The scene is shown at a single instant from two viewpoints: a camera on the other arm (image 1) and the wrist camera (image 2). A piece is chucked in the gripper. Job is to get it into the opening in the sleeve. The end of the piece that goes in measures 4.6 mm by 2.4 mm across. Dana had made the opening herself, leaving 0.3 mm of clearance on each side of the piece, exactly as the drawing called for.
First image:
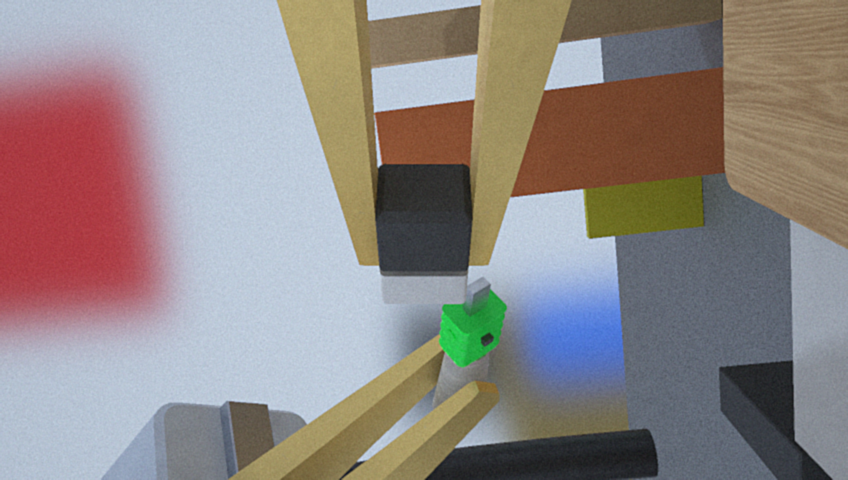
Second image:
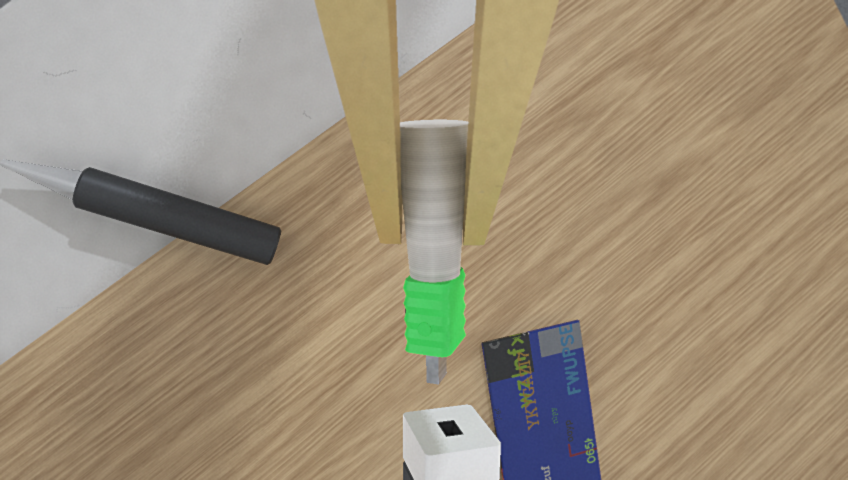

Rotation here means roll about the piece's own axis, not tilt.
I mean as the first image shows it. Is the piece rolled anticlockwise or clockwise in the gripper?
Anticlockwise
